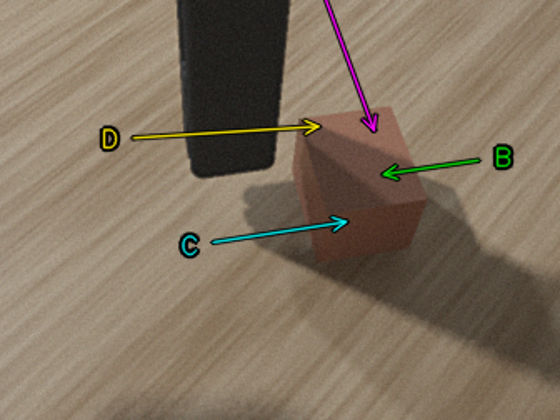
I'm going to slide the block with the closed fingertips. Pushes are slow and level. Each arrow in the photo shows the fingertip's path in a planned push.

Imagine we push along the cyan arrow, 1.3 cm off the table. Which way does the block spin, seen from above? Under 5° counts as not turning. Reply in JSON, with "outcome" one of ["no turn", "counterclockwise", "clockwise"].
{"outcome": "counterclockwise"}
